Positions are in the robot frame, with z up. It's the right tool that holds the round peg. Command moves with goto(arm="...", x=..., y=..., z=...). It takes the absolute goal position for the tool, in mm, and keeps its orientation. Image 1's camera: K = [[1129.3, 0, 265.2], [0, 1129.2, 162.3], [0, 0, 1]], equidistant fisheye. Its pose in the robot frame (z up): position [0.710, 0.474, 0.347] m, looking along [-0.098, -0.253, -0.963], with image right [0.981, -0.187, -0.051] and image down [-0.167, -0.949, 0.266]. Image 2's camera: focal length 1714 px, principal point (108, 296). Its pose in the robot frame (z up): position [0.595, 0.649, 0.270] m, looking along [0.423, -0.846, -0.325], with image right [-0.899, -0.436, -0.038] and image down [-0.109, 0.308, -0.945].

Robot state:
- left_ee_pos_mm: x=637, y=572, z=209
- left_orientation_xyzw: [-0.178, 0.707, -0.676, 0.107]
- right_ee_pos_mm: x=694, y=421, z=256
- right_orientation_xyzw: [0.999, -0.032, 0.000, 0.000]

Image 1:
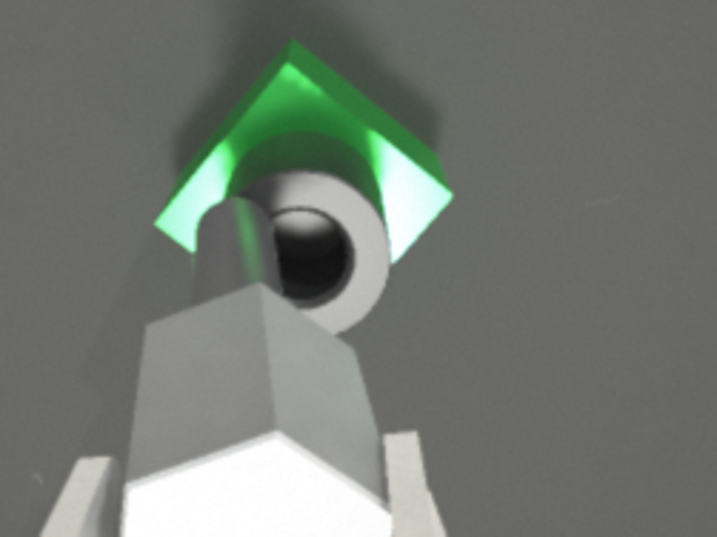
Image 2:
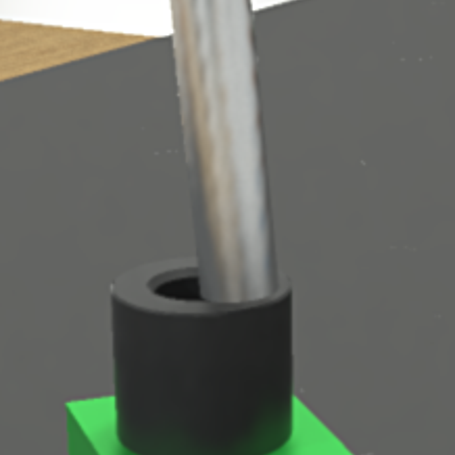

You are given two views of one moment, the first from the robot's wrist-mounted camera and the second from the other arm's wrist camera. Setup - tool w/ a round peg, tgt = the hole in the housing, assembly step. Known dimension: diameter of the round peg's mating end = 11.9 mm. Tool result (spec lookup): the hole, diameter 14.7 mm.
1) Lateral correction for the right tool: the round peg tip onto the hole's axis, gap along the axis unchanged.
goto(arm="right", x=703, y=415, z=256)
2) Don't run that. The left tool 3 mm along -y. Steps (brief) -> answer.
Now at x=637, y=572, z=209
Move by x=0, y=-3, z=0
x: 637 + 0 = 637
y: 572 - 3 = 569
z: 209 + 0 = 209
Answer: goto(arm="left", x=637, y=569, z=209)
